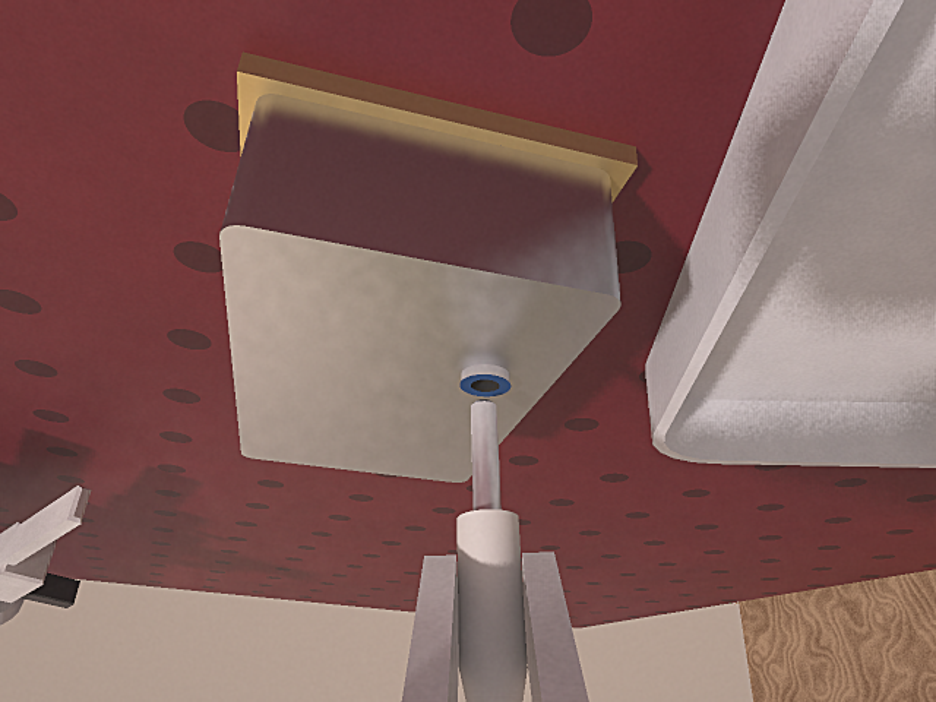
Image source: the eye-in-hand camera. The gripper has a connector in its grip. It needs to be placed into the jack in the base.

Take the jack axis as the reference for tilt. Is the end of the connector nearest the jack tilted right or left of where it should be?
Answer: left
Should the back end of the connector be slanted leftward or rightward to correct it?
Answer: It should be slanted leftward.
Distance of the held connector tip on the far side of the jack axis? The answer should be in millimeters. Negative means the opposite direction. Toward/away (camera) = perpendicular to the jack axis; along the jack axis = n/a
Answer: 0
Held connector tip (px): [483, 403]
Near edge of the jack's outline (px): [485, 379]
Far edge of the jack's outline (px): [485, 391]
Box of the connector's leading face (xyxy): [474, 399, 492, 407]
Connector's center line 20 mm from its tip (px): [488, 532]
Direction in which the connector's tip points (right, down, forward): [-0.02, -0.87, 0.50]
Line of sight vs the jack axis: 64 degrees
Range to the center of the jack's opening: 10.5 cm
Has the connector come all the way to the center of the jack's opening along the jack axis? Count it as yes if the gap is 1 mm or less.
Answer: No
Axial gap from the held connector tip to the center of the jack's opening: 3 mm
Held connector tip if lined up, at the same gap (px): [484, 402]
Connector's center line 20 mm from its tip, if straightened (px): [479, 533]
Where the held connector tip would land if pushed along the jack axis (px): [483, 385]
